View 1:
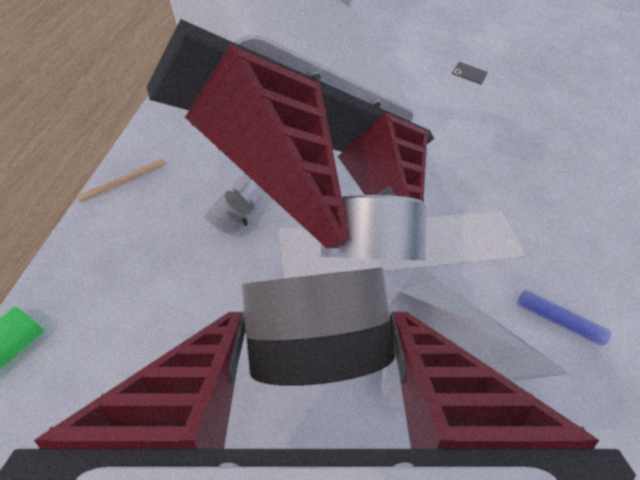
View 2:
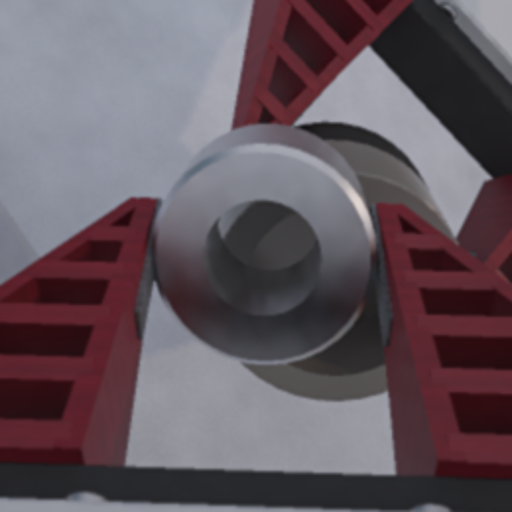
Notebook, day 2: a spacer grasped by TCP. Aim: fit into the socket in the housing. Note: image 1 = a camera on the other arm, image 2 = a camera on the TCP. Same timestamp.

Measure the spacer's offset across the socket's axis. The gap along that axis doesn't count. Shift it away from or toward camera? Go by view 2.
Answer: Away

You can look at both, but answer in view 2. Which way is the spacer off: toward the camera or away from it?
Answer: Toward the camera, 17.4 mm.

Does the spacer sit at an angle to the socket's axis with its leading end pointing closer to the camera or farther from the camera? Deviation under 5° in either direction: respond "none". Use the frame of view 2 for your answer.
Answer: farther

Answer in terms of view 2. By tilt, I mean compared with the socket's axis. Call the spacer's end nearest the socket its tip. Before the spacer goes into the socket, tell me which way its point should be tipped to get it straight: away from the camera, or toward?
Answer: Toward
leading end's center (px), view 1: (371, 258)
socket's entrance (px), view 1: (312, 275)
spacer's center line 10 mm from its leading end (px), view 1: (372, 229)
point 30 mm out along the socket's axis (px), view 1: (302, 189)
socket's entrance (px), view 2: (338, 291)
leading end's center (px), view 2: (268, 220)
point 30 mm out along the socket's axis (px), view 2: (359, 400)
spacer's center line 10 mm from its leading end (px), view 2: (265, 239)
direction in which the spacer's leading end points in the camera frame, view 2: [0.07, -0.09, 0.99]
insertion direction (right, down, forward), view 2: [0.00, -0.23, 0.97]
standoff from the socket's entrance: 3.2 mm
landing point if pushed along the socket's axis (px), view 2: (268, 212)
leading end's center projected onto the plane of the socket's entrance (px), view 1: (373, 268)

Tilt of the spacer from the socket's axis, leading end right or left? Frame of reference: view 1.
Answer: left

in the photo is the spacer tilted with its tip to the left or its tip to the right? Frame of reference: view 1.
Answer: left
